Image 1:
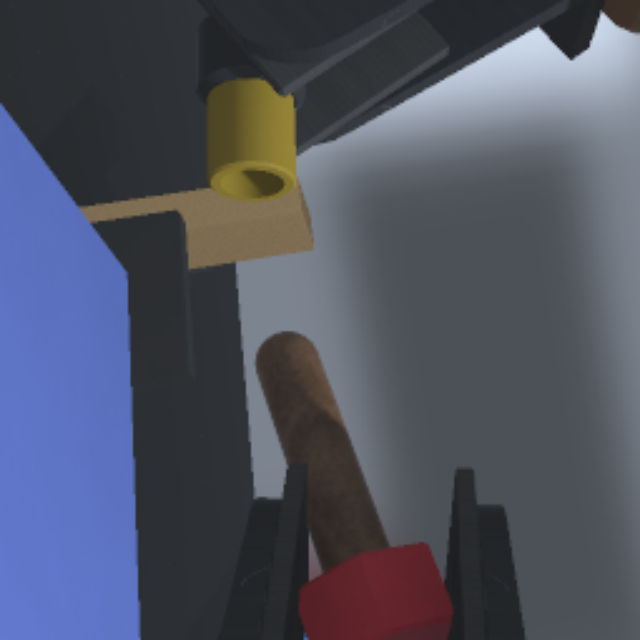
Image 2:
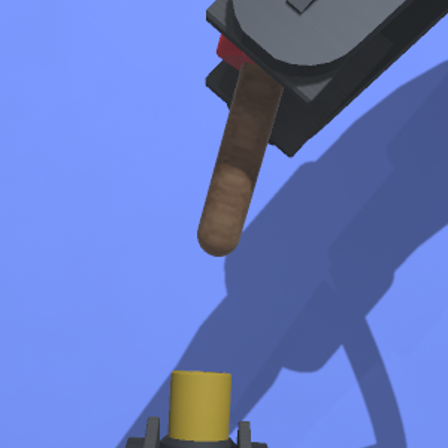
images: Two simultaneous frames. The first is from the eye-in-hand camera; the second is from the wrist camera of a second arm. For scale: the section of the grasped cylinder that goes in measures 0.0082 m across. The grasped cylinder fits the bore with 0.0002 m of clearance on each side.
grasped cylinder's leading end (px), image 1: (278, 337)
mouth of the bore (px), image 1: (252, 184)
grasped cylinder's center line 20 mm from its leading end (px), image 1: (326, 472)
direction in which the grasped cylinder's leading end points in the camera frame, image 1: [-0.37, -0.81, 0.45]
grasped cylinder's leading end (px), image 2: (212, 255)
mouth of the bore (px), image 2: (201, 372)
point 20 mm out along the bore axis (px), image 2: (206, 270)
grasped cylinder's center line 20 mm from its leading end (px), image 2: (242, 149)
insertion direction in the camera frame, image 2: [-0.05, 1.00, 0.00]
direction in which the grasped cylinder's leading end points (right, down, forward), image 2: [-0.28, 0.92, 0.26]
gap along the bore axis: 22 mm
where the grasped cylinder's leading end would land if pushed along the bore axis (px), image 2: (206, 372)
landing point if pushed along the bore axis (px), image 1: (274, 180)
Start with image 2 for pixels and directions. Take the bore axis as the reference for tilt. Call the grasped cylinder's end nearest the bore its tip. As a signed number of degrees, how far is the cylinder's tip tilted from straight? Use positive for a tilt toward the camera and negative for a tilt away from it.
-17°
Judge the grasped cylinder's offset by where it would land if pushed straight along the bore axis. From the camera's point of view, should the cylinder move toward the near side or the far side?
Toward the far side.
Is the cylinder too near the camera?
Yes
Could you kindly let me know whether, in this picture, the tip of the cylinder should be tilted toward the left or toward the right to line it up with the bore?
The tip should be tilted toward the right.
